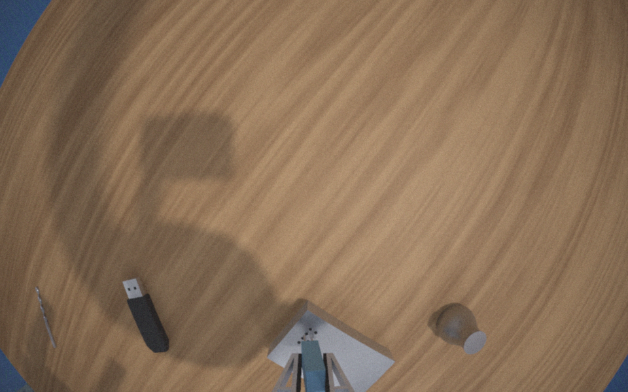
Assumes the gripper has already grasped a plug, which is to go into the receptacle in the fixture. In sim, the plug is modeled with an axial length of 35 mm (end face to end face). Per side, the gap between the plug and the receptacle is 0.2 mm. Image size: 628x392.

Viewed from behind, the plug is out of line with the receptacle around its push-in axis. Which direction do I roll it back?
Clockwise
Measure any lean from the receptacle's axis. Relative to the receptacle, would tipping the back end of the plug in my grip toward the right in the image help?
No
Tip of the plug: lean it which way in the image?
Right
